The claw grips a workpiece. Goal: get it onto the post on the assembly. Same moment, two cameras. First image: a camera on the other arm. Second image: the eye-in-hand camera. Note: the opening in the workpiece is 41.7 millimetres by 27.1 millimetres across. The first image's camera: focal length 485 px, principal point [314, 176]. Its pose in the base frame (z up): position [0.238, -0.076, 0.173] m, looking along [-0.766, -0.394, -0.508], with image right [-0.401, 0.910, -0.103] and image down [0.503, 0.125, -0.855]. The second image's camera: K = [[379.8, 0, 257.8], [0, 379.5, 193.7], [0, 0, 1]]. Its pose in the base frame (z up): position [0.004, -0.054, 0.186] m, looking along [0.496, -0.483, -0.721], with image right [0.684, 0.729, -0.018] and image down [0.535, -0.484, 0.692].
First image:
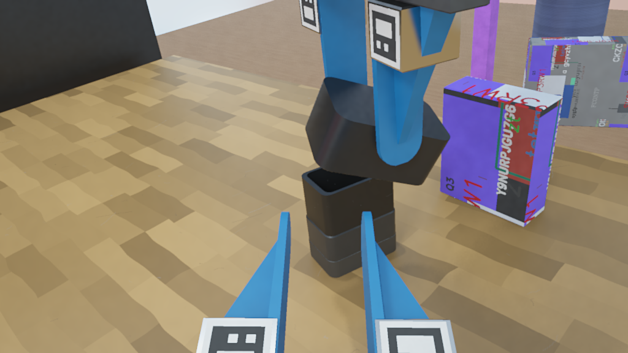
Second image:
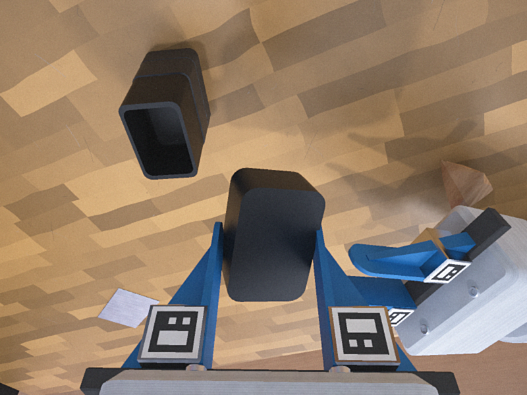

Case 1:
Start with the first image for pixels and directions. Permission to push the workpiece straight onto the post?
No. Tilt the workpiece's rear end 25 degrees left and 5 degrees away from the camera, pivoting on its leading end. Twist it 17 degrees counterclockwise, as seen from its rear end. Shift the workpiece 7.7 mm left and 46.0 mm away from the camera. Then guide it straight on.
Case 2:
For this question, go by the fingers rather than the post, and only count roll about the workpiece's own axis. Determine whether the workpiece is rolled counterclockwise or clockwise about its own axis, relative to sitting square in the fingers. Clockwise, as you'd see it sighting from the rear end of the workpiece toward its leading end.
clockwise
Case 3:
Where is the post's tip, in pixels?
[346, 171]
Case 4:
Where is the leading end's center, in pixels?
[363, 154]
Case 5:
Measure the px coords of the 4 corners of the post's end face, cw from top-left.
[298, 174], [366, 149], [396, 169], [324, 197]
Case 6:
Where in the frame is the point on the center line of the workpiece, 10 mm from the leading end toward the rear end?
[374, 132]
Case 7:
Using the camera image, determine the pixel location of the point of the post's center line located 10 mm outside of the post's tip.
[345, 154]
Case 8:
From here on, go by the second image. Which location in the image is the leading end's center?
[261, 222]
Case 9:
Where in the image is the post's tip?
[160, 144]
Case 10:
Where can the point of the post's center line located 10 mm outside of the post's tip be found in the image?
[155, 158]
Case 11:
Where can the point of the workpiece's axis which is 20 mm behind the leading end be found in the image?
[274, 247]
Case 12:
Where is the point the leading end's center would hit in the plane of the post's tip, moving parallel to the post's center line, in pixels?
[262, 167]
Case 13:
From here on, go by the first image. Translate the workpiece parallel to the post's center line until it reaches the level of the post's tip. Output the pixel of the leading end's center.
[368, 226]
